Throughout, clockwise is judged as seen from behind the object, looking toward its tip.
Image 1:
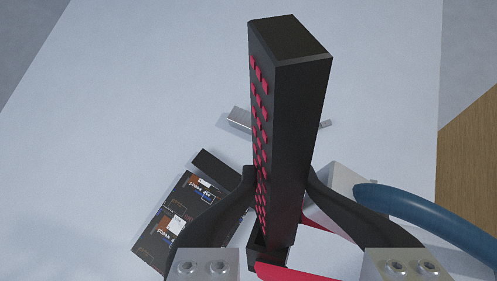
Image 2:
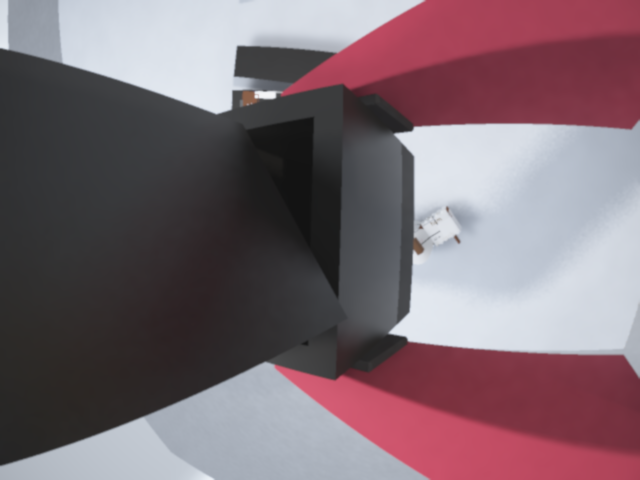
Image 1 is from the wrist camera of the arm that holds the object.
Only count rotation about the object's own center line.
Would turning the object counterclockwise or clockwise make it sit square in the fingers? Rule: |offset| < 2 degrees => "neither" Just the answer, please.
clockwise
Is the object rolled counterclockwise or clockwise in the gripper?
counterclockwise
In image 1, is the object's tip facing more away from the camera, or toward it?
away
